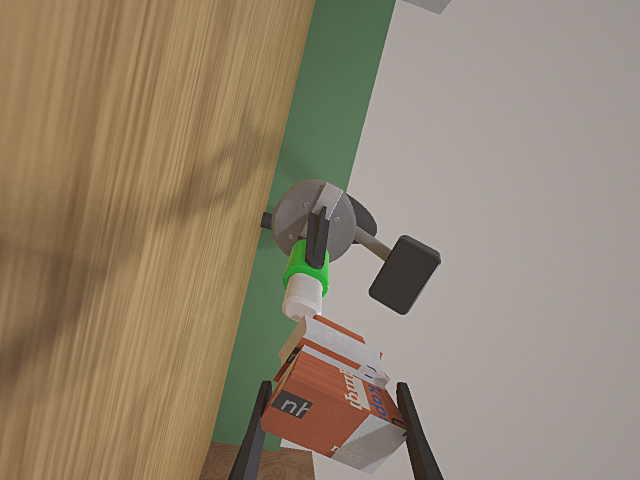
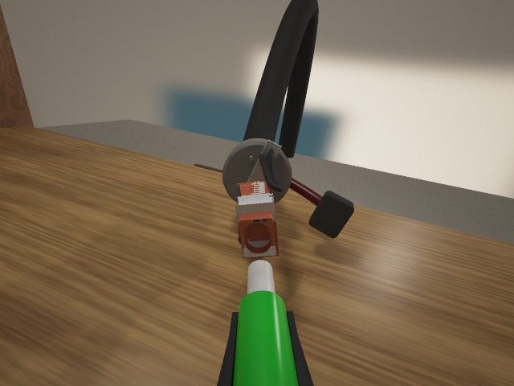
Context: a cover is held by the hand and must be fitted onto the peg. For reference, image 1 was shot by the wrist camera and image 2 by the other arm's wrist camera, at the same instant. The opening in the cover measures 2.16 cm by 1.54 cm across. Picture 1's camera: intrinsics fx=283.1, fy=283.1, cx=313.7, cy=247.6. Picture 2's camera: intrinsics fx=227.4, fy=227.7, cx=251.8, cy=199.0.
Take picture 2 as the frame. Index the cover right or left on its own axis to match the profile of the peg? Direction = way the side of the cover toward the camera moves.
Right

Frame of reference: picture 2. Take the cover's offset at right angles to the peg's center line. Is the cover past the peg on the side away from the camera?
No

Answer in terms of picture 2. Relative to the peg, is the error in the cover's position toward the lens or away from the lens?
Toward the lens

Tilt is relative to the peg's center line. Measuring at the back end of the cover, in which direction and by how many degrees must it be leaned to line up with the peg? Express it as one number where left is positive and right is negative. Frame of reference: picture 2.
+2.2°

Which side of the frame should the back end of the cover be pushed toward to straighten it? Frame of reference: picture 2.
Left

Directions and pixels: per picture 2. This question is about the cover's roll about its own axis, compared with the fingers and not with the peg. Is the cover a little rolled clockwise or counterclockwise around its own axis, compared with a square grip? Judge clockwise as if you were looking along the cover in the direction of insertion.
Clockwise
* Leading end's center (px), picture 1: (329, 341)
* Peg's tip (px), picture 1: (301, 313)
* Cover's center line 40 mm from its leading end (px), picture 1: (333, 422)
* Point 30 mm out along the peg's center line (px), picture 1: (294, 358)
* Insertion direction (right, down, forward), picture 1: [0.05, -0.38, 0.92]
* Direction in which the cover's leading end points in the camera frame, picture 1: [0.02, -0.35, 0.94]
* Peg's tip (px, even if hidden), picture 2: (260, 272)
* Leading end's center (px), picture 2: (257, 238)
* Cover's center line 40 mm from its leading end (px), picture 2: (258, 210)
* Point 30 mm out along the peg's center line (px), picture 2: (258, 244)
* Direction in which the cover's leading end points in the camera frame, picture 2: [-0.04, 0.37, -0.93]
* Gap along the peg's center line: 10.9 mm
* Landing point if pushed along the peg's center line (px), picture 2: (258, 249)
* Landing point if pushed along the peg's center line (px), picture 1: (329, 326)
